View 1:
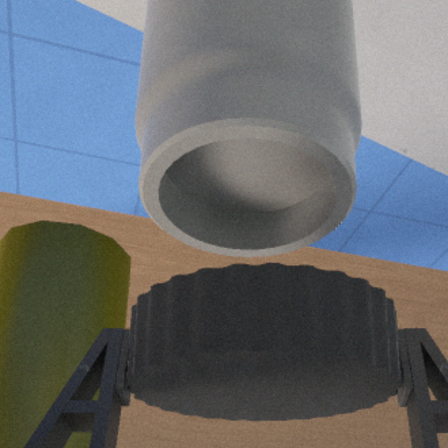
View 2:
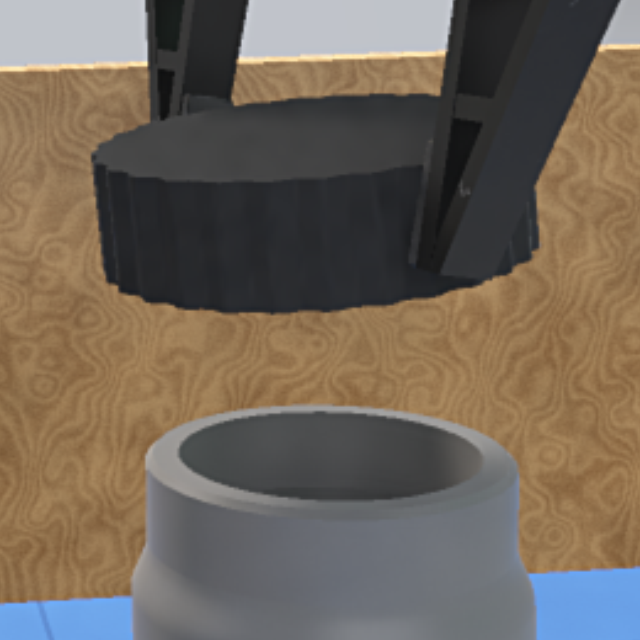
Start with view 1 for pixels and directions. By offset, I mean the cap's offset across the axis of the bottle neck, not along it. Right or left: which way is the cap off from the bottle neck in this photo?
It's off to the right.
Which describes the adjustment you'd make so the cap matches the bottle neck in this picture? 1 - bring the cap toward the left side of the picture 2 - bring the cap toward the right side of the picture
1
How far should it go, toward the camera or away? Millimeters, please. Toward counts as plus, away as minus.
+3.8 mm
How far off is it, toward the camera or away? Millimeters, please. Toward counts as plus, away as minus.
-3.8 mm
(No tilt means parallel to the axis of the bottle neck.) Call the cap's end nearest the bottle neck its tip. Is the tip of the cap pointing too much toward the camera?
Yes
